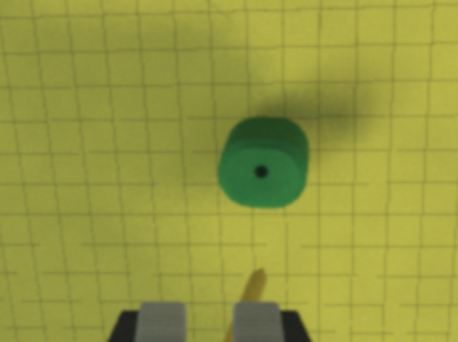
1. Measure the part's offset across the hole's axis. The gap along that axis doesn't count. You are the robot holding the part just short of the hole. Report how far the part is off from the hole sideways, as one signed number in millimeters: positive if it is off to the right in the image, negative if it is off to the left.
+3.6 mm

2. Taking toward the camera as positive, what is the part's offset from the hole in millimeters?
5.8 mm

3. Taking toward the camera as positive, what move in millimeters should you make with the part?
-5.8 mm

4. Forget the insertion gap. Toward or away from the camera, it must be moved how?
Away from the camera

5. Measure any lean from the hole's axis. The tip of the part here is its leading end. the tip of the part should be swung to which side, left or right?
left

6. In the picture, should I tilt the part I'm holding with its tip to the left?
Yes
